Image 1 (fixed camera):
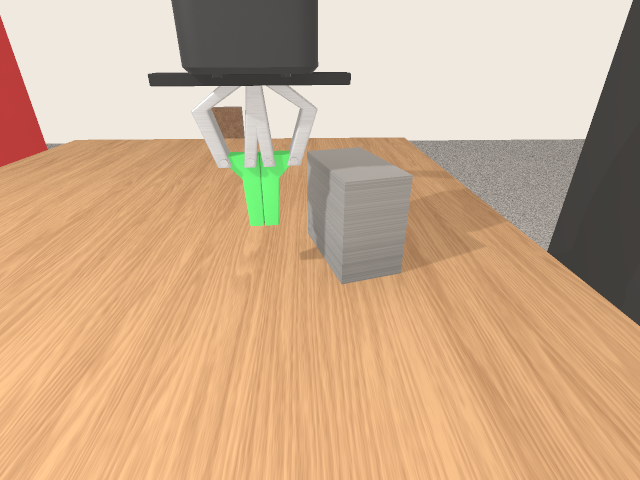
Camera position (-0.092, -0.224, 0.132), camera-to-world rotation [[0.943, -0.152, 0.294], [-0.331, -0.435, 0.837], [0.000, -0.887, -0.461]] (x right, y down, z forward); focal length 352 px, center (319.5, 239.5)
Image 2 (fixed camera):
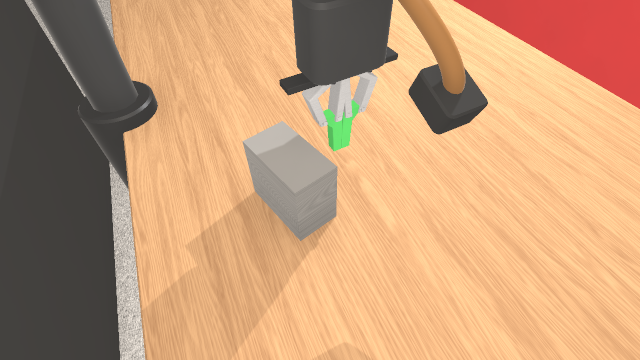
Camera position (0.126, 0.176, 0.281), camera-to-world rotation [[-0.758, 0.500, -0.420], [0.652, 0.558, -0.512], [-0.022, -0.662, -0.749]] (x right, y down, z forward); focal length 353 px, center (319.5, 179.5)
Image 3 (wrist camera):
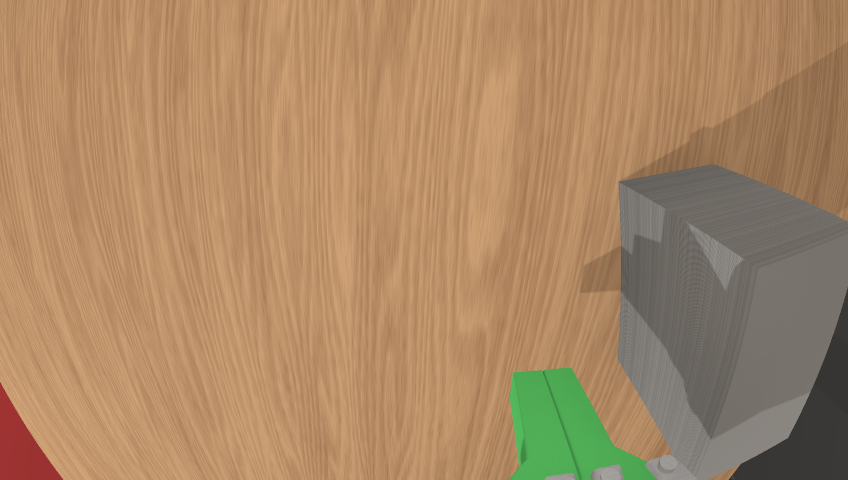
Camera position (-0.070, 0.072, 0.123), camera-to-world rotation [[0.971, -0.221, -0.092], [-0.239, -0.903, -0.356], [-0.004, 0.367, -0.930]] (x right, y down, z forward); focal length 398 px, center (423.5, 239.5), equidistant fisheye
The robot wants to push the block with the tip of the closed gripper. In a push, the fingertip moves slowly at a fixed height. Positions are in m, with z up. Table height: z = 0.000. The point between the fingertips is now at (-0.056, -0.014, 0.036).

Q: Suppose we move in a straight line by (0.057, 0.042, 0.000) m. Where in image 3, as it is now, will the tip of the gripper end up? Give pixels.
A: (714, 211)

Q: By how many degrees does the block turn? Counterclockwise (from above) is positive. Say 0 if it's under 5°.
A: -36
